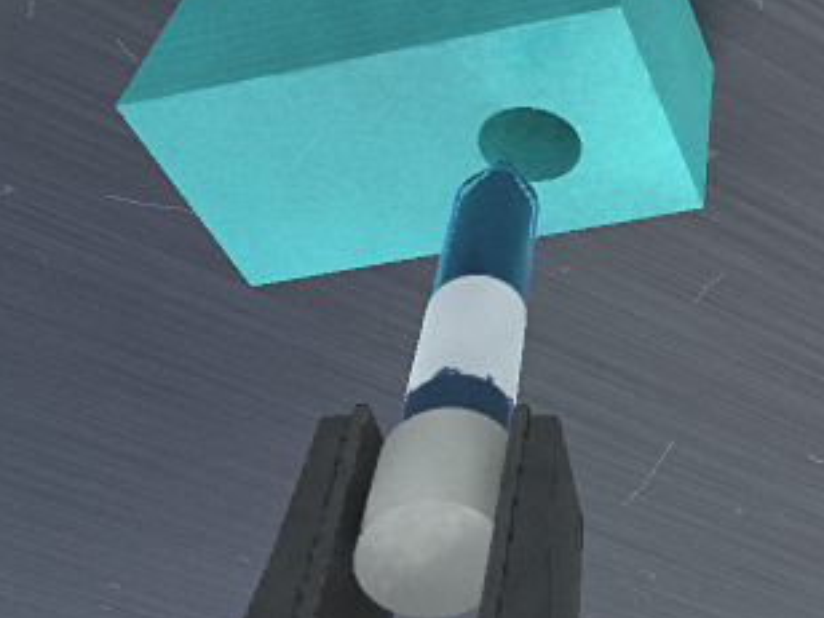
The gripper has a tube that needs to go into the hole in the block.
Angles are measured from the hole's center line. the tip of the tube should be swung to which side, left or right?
right
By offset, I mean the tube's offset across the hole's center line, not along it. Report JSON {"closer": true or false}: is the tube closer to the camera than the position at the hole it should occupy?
{"closer": true}
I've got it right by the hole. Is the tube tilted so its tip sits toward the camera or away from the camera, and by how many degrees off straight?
Tip away from the camera, 17°
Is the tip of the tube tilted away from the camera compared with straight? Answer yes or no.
yes
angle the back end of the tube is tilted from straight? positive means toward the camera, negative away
+17°
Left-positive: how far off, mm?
2.2 mm
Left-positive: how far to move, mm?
-2.2 mm
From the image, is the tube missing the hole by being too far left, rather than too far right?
Yes
